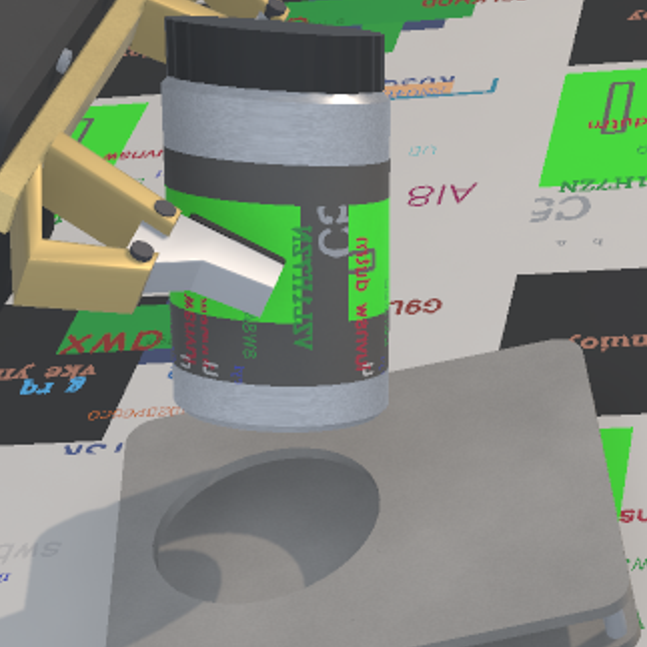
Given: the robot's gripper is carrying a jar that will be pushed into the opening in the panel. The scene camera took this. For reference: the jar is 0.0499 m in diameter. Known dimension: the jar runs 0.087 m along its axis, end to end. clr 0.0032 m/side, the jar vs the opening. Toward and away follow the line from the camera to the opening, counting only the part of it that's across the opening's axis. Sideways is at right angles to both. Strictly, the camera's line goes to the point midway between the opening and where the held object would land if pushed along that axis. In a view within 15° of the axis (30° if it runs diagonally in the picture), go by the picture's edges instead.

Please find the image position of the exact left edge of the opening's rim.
x=154, y=562
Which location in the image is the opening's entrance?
x=266, y=522
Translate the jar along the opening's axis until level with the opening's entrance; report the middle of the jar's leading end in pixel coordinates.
x=310, y=478
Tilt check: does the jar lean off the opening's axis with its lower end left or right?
left
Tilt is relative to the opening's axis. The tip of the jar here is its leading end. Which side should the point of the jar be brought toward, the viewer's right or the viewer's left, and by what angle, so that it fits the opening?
The viewer's right, 20°
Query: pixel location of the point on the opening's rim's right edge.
x=375, y=483
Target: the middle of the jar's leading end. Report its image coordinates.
x=282, y=407
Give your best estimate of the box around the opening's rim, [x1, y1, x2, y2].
[153, 448, 379, 603]
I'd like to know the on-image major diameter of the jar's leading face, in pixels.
196 px
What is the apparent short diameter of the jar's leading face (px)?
48 px
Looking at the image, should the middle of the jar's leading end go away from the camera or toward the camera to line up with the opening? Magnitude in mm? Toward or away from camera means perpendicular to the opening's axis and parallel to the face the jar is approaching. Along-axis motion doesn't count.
toward, 10 mm
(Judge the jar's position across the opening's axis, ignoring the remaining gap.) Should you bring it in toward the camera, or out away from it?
In toward the camera
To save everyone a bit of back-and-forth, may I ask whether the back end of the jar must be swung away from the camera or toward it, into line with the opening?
Toward
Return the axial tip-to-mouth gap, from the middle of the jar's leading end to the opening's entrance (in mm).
23 mm
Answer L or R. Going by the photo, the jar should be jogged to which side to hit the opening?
L
